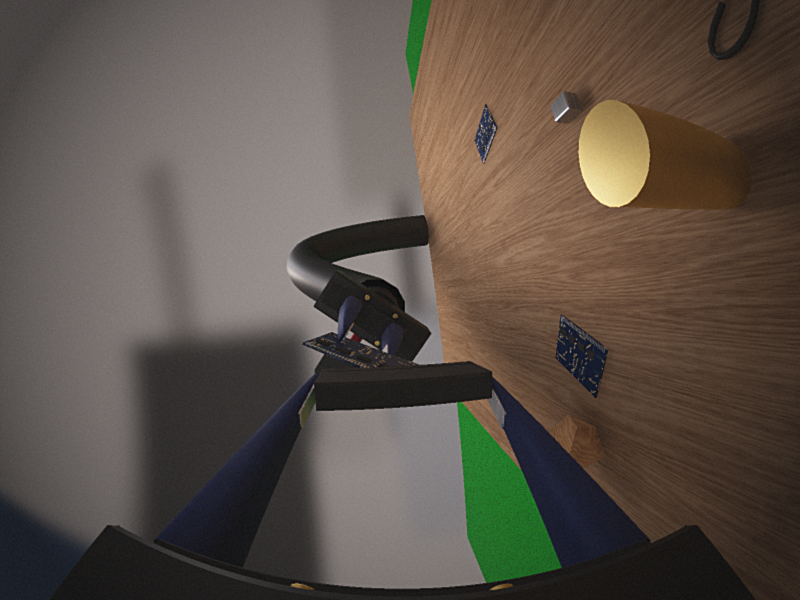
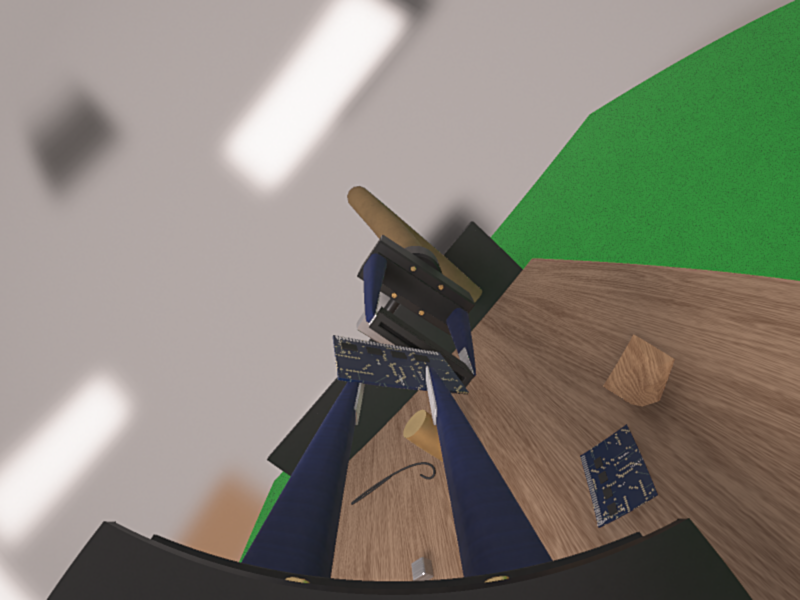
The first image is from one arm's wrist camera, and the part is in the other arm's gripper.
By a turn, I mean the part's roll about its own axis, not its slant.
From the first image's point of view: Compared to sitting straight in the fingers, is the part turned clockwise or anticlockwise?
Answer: anticlockwise

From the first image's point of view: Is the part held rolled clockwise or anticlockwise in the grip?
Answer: anticlockwise

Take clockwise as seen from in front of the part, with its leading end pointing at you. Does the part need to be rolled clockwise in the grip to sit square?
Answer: yes

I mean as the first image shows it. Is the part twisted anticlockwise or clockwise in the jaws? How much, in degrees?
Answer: 16.7 deg anticlockwise
